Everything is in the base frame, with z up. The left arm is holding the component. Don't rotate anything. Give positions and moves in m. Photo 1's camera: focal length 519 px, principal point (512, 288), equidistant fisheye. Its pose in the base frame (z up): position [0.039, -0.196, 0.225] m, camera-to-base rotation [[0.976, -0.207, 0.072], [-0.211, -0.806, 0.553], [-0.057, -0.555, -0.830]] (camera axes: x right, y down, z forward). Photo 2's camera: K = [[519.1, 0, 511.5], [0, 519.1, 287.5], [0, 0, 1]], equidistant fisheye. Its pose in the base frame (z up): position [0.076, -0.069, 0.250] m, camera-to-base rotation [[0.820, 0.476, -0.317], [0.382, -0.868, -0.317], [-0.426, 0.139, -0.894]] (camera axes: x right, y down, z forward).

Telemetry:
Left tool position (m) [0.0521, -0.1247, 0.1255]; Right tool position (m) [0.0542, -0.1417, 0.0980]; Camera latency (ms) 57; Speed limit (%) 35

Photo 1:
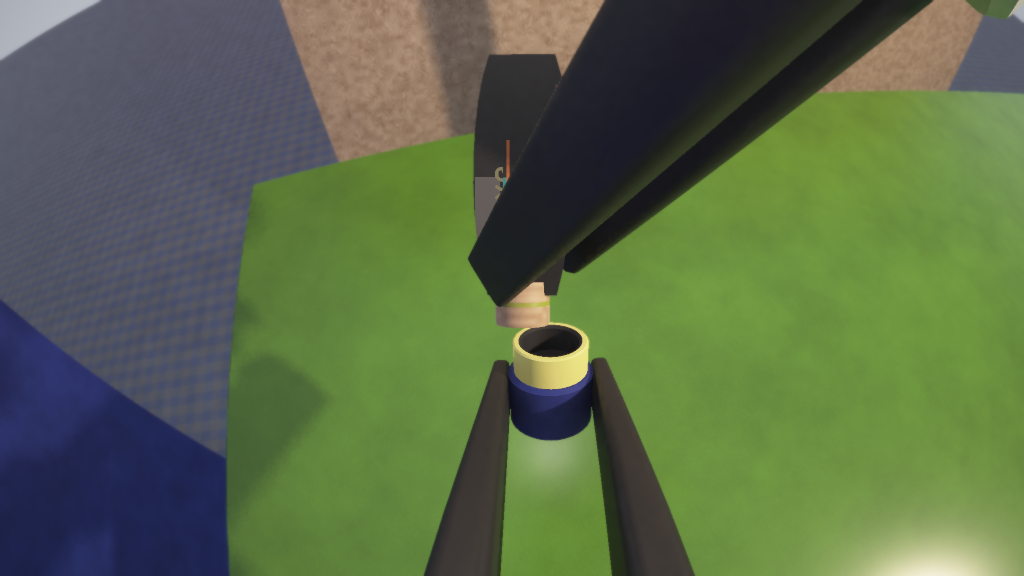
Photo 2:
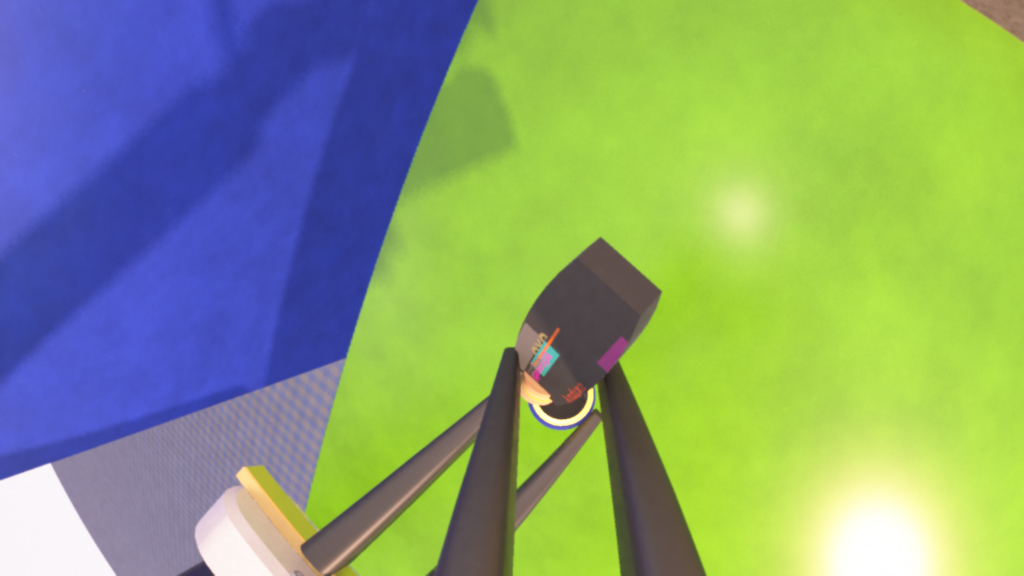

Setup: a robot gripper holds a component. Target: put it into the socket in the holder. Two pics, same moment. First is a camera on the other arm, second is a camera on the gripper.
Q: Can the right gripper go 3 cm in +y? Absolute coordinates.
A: [0.0542, -0.1117, 0.0980]
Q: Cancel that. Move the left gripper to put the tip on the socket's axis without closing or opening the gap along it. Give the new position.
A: [0.0591, -0.1235, 0.1238]
